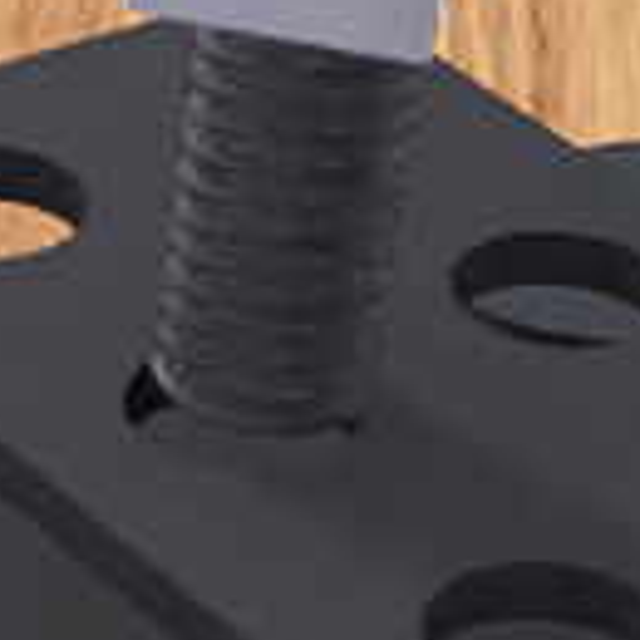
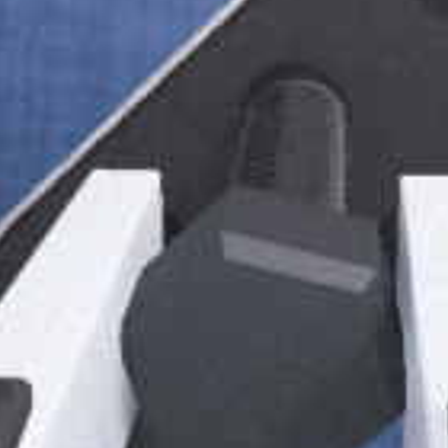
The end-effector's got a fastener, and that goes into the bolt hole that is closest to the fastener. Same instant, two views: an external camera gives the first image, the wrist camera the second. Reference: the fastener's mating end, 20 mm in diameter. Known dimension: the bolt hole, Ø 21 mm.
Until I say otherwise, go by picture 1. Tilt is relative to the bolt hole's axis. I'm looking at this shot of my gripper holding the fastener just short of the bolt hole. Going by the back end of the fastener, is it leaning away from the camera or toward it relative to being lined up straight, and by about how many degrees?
Away from the camera, 2.6°
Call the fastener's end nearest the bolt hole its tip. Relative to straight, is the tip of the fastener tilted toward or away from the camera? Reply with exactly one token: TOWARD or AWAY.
TOWARD
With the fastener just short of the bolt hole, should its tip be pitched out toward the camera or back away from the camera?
Back away from the camera
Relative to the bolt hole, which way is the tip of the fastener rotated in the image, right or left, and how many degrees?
Left, 4.0 degrees
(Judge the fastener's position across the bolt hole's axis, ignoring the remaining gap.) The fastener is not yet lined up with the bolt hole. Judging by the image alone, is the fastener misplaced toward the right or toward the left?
Toward the right
